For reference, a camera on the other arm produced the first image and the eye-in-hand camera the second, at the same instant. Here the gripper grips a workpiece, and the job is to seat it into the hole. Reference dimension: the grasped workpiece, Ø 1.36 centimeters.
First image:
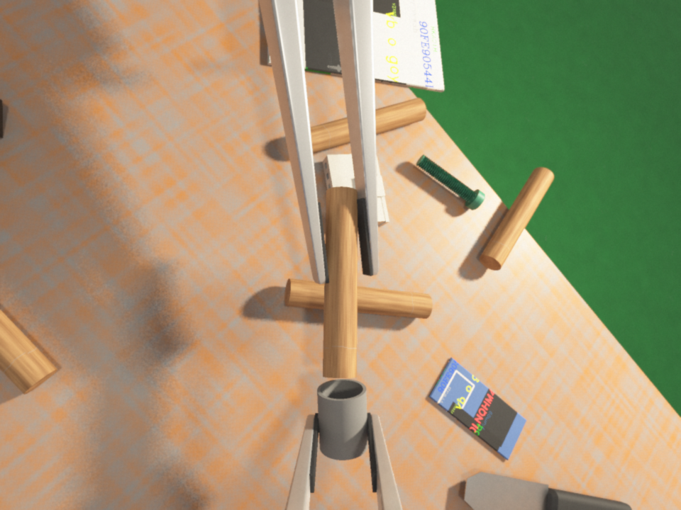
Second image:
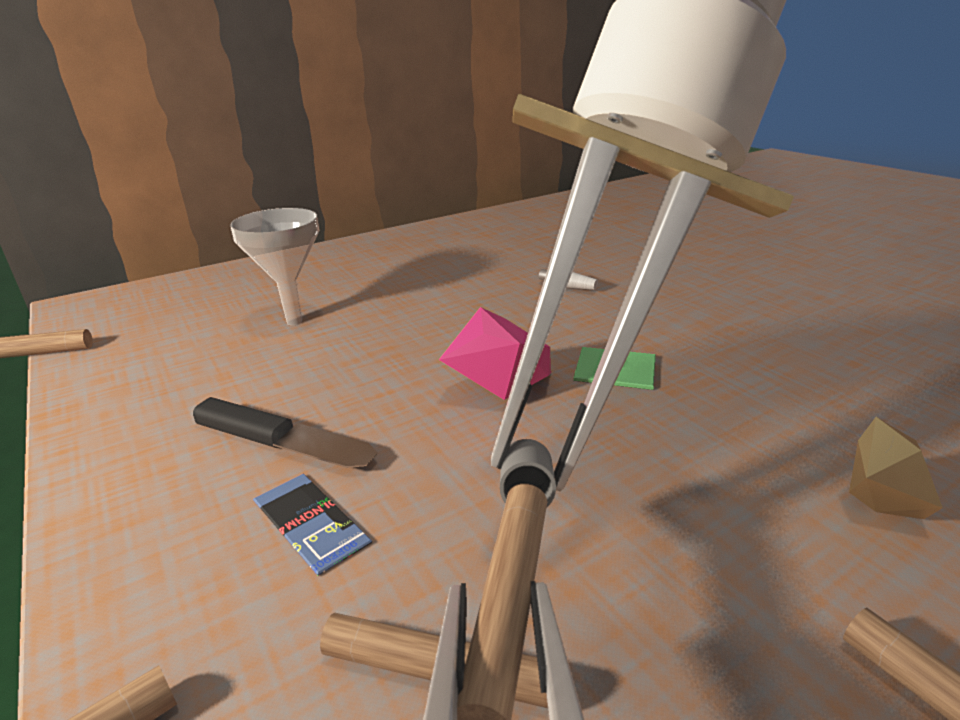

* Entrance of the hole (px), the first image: (341, 389)
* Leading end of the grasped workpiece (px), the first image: (339, 376)
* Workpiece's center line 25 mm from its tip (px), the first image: (340, 313)
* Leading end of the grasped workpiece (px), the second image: (527, 500)
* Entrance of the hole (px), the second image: (527, 488)
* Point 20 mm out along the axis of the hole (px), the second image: (529, 514)
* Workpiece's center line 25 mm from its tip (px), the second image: (515, 555)
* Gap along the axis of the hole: 4 mm
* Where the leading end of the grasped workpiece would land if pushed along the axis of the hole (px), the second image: (527, 495)
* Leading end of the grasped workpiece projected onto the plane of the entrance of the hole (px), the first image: (340, 386)

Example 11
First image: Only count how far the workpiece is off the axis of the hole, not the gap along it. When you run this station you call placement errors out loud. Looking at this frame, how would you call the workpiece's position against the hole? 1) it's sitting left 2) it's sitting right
1

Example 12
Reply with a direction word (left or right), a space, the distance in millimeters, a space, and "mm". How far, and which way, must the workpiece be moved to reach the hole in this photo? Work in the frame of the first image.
right 1 mm

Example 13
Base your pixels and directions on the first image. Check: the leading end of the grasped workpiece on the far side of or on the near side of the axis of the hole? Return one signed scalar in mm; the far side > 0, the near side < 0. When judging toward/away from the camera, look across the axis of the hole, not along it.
2

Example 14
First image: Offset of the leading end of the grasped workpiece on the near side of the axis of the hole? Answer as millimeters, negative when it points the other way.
-2

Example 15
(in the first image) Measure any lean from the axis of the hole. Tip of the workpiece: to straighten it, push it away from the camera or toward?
Away

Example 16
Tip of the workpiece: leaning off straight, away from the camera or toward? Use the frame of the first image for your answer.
Toward

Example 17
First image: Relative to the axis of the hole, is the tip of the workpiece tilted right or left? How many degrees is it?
3 degrees left

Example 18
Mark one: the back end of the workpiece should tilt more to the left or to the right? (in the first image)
left
